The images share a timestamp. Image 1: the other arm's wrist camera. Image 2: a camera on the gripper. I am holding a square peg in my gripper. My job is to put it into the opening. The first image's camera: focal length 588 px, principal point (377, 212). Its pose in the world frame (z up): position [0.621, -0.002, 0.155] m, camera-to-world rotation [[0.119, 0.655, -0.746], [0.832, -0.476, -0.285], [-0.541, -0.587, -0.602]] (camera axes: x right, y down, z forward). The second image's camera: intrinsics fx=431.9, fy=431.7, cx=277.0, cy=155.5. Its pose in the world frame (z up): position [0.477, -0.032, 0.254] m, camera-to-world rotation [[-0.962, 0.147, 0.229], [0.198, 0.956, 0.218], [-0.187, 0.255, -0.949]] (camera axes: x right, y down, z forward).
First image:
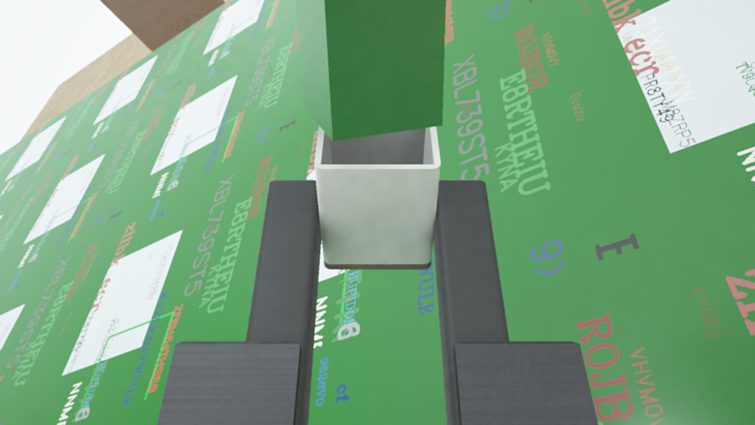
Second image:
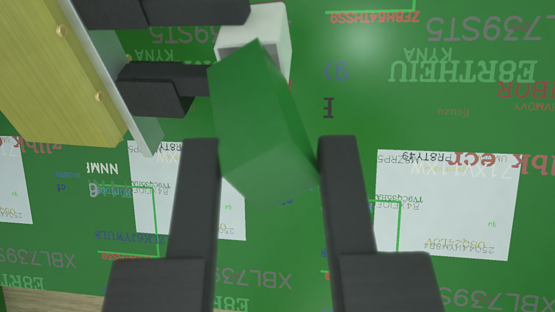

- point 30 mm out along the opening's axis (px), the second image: (240, 124)
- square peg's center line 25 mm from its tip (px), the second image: (258, 115)
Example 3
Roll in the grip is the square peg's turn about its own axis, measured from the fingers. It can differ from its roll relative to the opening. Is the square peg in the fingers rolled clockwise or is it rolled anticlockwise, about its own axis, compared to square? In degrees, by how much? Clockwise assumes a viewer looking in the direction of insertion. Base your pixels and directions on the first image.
anticlockwise, 29°
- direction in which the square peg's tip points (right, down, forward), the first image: [0.02, 0.89, 0.45]
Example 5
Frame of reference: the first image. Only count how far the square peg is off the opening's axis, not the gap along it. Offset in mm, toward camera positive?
1 mm
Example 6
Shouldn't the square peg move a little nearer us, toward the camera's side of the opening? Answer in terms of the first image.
No
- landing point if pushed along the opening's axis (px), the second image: (249, 67)
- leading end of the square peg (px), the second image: (247, 74)
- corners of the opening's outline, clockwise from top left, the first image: (327, 102), (427, 102), (434, 164), (320, 164)
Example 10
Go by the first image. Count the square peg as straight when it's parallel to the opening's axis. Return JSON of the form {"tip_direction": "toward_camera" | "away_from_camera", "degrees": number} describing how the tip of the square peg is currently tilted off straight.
{"tip_direction": "toward_camera", "degrees": 16}
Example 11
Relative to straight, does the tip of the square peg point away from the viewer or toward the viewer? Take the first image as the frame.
toward
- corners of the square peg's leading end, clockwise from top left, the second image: (206, 68), (257, 37), (286, 79), (238, 107)
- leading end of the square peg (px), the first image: (369, 116)
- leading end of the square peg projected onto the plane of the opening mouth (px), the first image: (370, 133)
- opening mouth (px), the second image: (252, 70)
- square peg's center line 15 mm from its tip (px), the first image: (367, 40)
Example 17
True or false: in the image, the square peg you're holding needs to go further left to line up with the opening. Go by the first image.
False
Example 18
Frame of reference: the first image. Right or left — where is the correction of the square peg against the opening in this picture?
Right
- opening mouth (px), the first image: (377, 131)
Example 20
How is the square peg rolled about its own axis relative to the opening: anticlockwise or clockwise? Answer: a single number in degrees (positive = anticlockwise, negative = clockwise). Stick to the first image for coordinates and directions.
20
